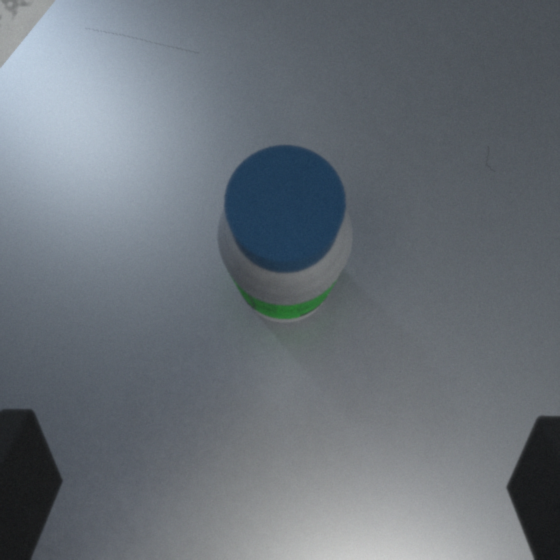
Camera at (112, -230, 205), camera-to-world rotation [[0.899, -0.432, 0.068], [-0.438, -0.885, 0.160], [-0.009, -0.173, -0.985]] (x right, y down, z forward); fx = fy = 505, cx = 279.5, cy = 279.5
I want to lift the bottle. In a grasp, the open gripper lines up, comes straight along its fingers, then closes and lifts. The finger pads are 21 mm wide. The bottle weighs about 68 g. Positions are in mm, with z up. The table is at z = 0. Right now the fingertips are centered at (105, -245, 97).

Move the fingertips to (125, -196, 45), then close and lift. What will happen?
It's held firmly, and lifts cleanly.

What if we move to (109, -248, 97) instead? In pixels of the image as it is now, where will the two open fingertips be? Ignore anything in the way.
(74, 453) and (545, 460)

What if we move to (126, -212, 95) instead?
(92, 264) and (523, 268)

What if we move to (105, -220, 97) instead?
(7, 336) and (458, 341)

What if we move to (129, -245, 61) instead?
(189, 387) and (533, 392)

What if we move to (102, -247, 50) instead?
(117, 431) and (440, 435)
